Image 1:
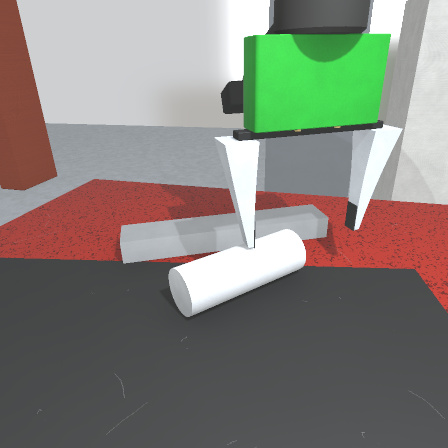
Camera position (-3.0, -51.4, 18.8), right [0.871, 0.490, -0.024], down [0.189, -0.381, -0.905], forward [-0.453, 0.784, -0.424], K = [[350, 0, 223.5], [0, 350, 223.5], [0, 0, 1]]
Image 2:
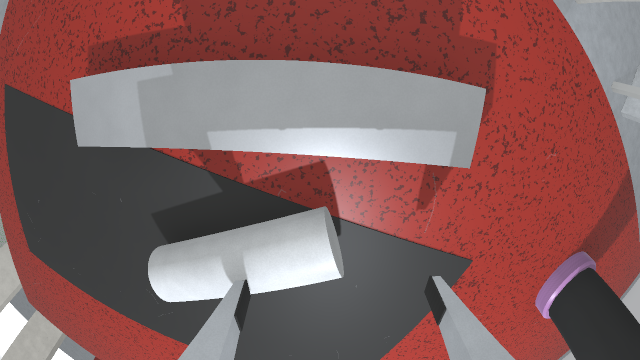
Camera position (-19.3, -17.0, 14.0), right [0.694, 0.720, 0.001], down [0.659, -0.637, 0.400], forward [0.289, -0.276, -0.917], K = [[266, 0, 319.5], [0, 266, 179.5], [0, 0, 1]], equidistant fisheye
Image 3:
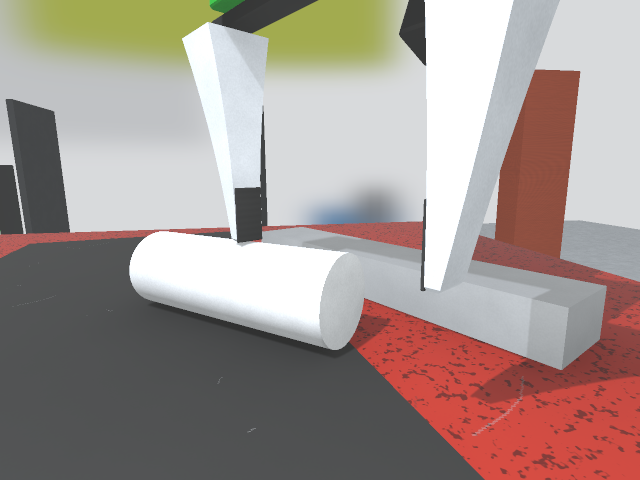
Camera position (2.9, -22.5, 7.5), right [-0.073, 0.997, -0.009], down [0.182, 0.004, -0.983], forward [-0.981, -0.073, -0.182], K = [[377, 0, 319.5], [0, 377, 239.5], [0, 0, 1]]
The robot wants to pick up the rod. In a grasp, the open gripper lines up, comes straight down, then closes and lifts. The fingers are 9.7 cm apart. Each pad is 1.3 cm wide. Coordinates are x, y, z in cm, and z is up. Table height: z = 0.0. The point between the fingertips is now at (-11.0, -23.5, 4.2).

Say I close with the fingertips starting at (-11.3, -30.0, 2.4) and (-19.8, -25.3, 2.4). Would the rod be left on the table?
No.
